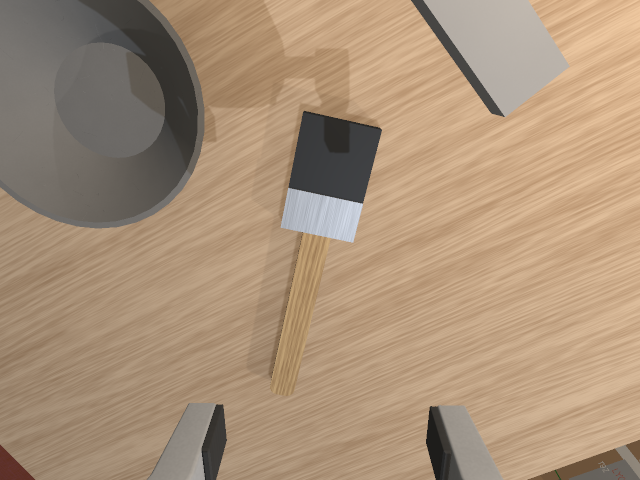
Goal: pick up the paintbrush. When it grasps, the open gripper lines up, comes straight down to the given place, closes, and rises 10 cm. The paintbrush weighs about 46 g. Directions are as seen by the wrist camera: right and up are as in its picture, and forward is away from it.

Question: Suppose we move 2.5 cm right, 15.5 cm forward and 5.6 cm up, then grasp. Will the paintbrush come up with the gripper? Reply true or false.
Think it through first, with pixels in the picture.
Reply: Open fingertips: (314, 237) and (408, 237)
Their height above the table: 0.6 cm
Way in: a finger hits the paintbrush at (313, 230).
Answer: false
